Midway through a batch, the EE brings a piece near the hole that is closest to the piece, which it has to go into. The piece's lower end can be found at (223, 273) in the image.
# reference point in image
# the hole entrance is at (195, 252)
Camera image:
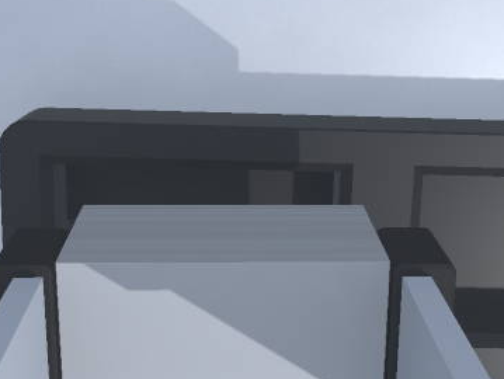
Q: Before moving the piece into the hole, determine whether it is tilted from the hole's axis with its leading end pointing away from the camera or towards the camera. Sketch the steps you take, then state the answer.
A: If it were straight, the piece would be seen about 19° from end-on
It's seen about 22° from end-on
Its back end leans 22 - 19 = 3° away from the camera, so its leading end points towards the camera
Answer: Towards
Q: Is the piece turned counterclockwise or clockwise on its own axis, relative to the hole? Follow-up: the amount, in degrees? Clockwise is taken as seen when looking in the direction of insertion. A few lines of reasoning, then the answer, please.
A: Across its leading end, its midline runs from (86, 274) to (359, 273)
Matched to the hole, that would run from (86, 271) to (359, 275)
So it's rolled about 1° counterclockwise
Answer: Counterclockwise, 1 deg
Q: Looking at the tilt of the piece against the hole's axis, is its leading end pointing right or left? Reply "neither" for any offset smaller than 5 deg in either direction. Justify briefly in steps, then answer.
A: Leading end at (223, 273)
20 mm back along its center line: (223, 326)
If it were straight, that would be at (219, 319)
The difference has a component of 5.5 px right
At about 7.1 px/mm, that's 5.5 / 7.1 = 0.8 mm
Its back end leans asin(0.8 / 20) = 2° that way, so its leading end points left
Answer: neither
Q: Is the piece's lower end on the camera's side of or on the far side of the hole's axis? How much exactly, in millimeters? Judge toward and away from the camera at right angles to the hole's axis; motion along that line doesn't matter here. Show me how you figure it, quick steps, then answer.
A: Leading end at (223, 273), hole at (195, 252)
Gap along the axis ≈ 13.6 mm
Pushed straight in, it lands at (226, 248)
Its miss has a component of 8.2 px towards the camera
Scale that way ≈ 5.42 px/mm
Offset = 8.2 / 5.42 = 1.5 mm
Answer: Camera's side, 1.5 mm
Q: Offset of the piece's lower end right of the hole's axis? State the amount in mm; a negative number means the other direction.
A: 5.3
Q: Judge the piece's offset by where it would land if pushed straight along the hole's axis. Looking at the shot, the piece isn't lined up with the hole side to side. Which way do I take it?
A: Left
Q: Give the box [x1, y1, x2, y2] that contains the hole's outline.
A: [50, 166, 341, 333]
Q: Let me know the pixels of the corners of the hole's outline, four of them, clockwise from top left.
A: (50, 166), (341, 174), (333, 333), (54, 326)
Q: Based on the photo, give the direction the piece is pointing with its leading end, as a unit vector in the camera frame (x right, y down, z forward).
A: [-0.03, -0.29, 0.96]
